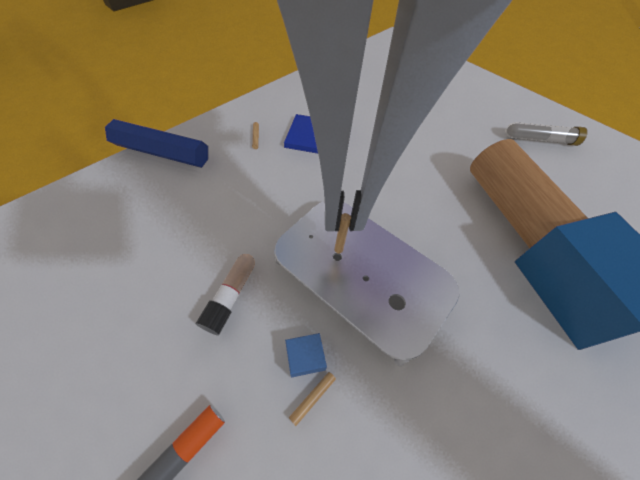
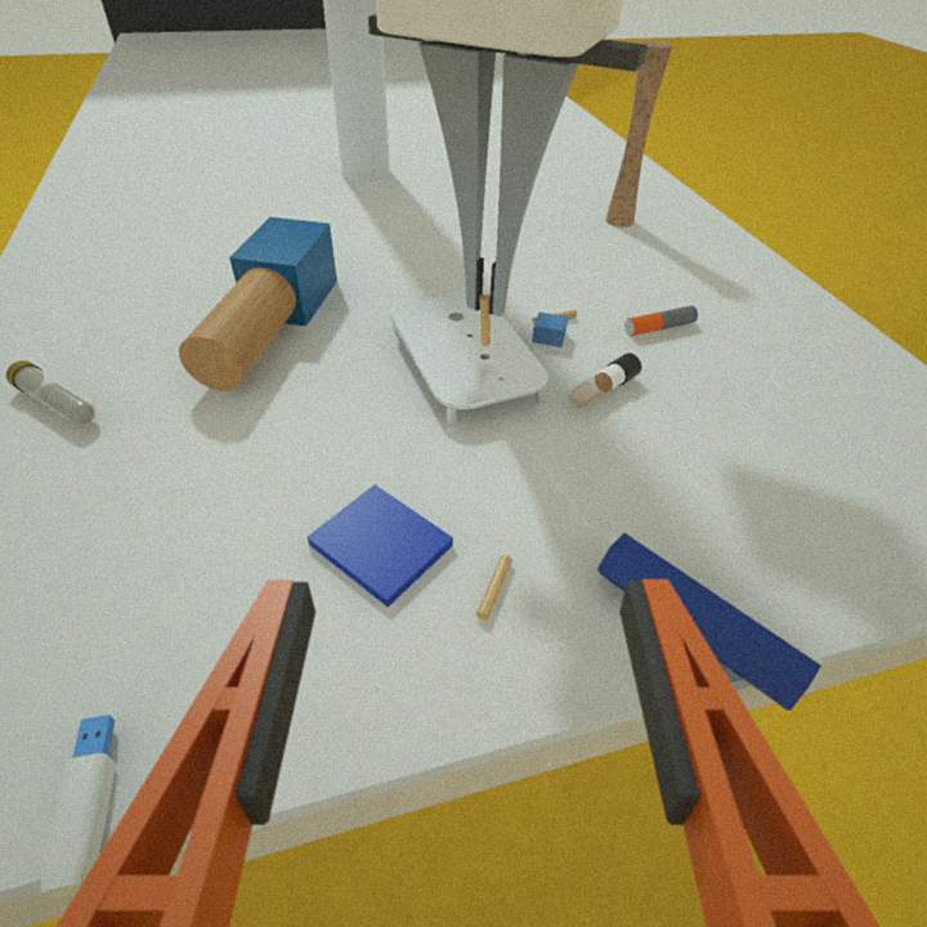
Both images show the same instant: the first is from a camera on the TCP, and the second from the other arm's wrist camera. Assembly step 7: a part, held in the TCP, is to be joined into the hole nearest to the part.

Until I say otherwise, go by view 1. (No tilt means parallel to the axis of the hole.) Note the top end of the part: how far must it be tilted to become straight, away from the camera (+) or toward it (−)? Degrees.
-4°

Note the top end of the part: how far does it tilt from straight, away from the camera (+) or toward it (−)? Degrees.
4°
